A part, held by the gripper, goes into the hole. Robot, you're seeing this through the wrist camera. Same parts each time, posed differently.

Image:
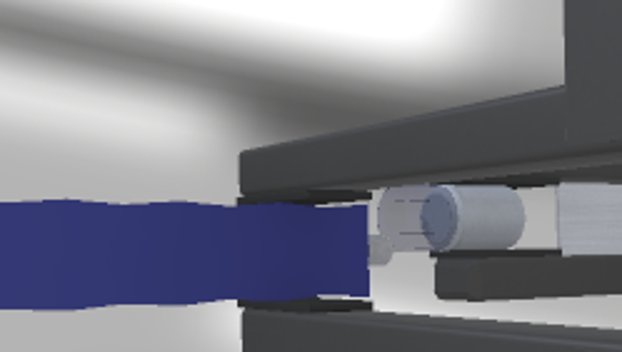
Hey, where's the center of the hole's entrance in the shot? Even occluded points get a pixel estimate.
(395, 217)
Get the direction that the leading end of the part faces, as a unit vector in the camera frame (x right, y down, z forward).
[0.85, 0.00, 0.53]

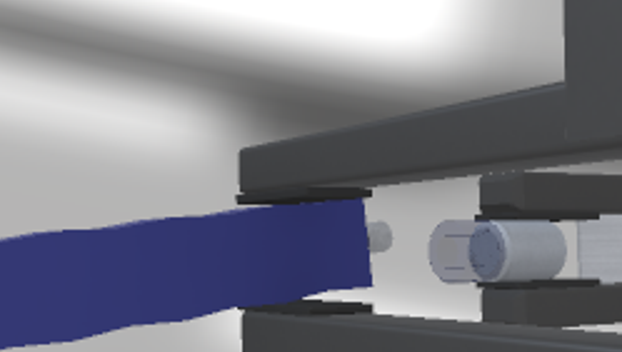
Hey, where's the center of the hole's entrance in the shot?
(447, 251)
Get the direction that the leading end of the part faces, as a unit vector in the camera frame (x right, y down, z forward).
[0.85, -0.12, 0.52]

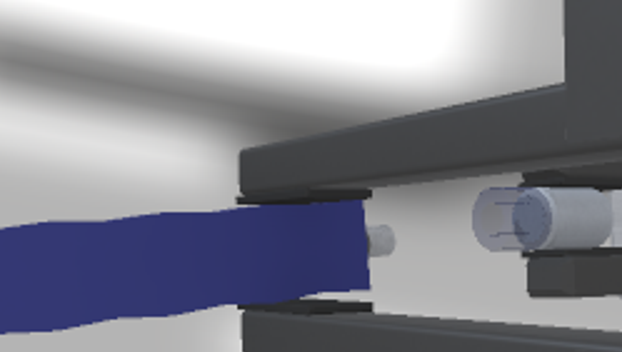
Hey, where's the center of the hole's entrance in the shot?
(491, 218)
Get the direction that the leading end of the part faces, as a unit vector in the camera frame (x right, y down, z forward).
[0.89, -0.08, 0.45]

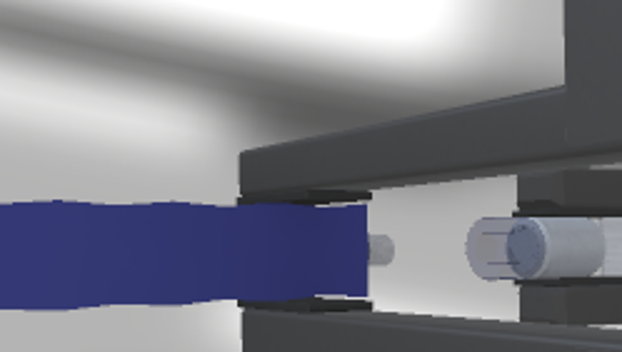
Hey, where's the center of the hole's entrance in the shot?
(486, 248)
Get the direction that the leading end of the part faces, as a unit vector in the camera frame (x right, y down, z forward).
[0.87, -0.01, 0.49]

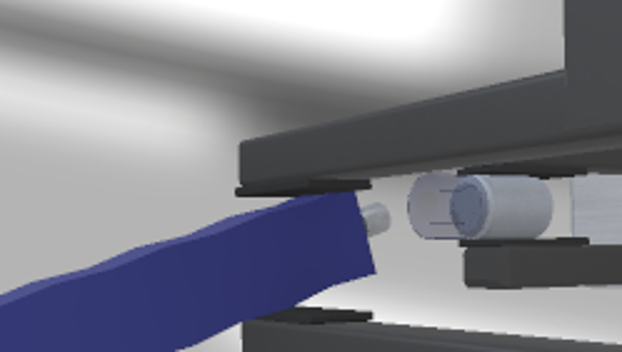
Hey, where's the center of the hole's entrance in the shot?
(426, 206)
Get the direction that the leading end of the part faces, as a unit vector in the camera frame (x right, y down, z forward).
[0.83, -0.29, 0.47]

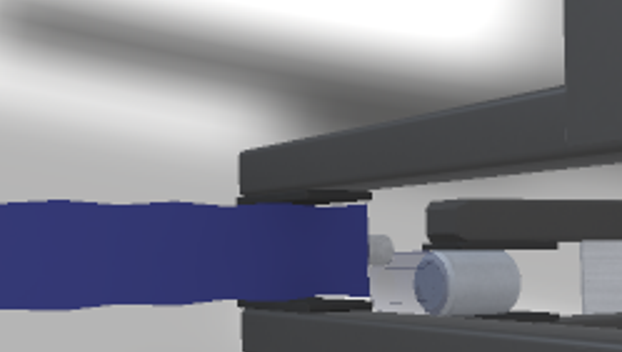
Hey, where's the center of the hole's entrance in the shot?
(385, 285)
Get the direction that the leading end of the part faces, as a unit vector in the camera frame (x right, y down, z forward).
[0.86, -0.01, 0.50]
